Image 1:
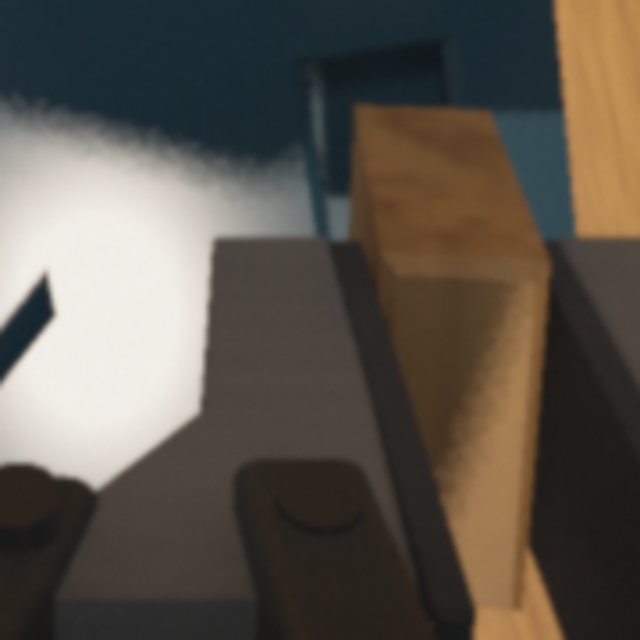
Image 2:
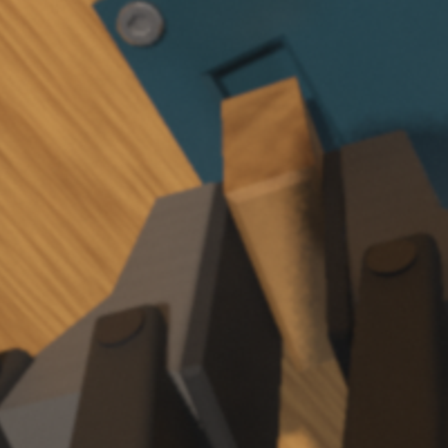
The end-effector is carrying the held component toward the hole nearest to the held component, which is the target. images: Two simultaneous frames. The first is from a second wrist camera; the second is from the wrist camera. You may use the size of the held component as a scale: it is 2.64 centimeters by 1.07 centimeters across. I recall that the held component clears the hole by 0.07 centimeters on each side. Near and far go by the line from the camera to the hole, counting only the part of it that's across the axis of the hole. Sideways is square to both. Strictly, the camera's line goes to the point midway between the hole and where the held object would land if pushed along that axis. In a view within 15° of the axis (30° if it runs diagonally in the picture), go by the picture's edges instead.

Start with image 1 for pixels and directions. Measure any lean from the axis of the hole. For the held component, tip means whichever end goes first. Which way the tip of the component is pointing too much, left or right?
It points too much to the right.
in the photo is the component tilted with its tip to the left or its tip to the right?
right
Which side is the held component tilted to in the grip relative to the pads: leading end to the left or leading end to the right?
right
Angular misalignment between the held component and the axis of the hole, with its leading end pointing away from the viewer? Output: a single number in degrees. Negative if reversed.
5
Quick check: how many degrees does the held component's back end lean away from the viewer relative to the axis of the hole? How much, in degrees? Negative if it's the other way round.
-5
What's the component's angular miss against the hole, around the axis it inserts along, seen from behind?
10 degrees clockwise
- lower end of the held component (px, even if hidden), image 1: (412, 250)
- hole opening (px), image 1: (393, 201)
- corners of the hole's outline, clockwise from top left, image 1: (304, 70), (444, 48), (477, 324), (344, 344)
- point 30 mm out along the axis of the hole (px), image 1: (479, 432)
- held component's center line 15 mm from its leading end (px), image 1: (435, 356)
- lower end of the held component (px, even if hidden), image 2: (288, 165)
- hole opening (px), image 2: (288, 136)
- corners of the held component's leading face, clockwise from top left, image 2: (230, 102), (290, 82), (342, 224), (286, 243)
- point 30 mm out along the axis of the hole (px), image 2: (282, 255)
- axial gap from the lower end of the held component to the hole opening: 8 mm
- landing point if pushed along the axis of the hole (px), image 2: (289, 137)
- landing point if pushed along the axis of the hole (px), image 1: (393, 198)
